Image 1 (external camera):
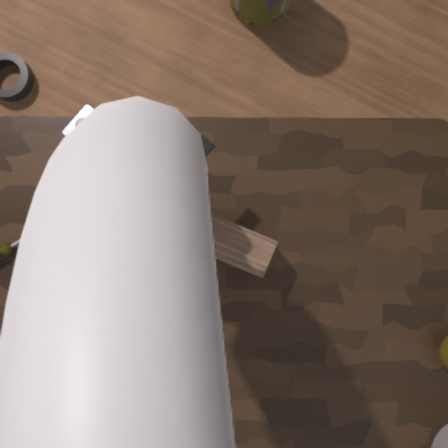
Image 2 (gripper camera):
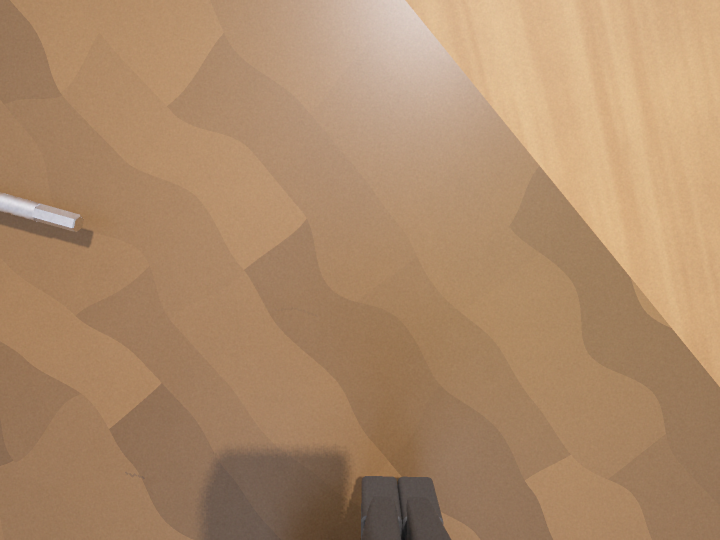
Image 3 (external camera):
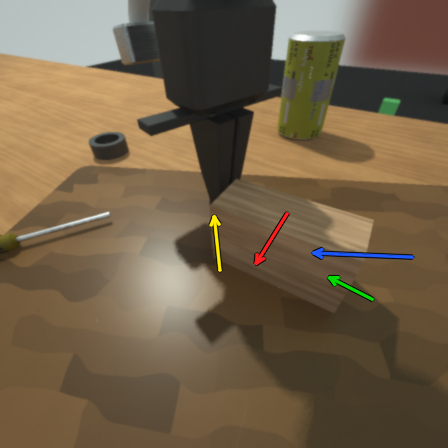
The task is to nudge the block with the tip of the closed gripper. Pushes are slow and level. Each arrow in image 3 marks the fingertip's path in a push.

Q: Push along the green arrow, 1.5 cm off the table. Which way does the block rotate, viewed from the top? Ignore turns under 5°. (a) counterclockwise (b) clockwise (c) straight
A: c

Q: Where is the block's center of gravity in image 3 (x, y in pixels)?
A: [282, 241]
